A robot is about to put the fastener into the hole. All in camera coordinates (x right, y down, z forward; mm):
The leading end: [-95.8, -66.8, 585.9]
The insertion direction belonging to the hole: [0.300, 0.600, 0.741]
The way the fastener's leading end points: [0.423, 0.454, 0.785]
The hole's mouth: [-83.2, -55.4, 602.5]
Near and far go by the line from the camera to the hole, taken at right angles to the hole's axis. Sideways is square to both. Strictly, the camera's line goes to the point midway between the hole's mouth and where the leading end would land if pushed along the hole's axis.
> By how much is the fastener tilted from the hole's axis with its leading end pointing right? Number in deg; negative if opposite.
11
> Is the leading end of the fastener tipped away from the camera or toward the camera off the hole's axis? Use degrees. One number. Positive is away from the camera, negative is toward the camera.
4
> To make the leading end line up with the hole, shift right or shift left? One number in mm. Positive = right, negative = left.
6.1
